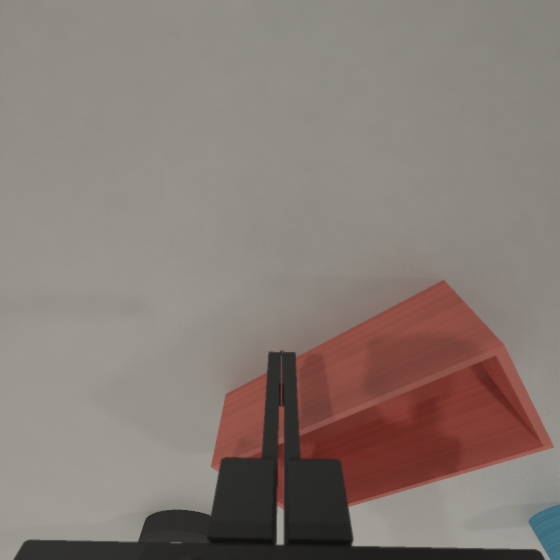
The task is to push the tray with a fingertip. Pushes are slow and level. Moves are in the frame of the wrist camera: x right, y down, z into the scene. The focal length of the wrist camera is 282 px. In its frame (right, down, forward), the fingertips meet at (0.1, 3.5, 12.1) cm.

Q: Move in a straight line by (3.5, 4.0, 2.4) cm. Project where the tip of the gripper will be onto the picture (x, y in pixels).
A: (350, 426)

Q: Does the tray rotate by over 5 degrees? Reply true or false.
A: false

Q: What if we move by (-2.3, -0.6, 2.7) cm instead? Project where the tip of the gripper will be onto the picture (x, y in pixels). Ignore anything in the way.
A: (237, 335)

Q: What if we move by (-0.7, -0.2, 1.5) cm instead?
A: (266, 348)

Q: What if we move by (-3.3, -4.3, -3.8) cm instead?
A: (168, 253)

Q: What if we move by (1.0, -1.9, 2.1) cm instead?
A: (302, 312)

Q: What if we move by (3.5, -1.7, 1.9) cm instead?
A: (352, 317)
